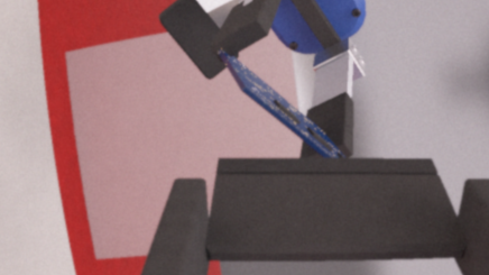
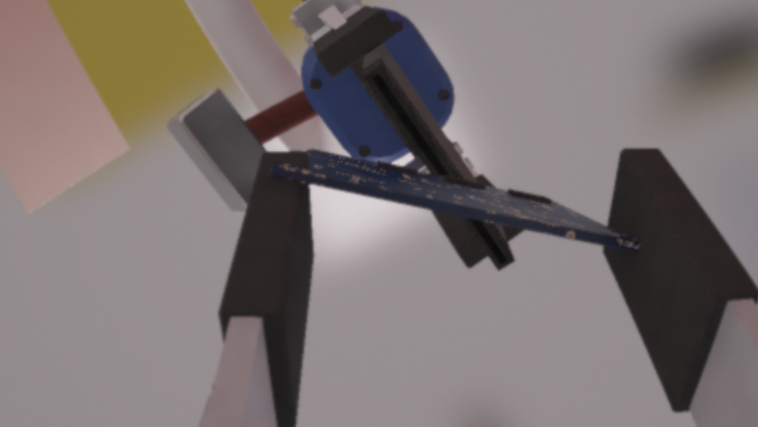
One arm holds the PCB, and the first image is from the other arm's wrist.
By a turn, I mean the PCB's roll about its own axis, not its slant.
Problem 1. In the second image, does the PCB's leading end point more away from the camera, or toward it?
away
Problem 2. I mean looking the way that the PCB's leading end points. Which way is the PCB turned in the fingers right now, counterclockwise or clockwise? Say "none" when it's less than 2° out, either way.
clockwise
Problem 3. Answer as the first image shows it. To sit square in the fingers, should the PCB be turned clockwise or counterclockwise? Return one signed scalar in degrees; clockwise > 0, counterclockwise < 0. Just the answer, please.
13
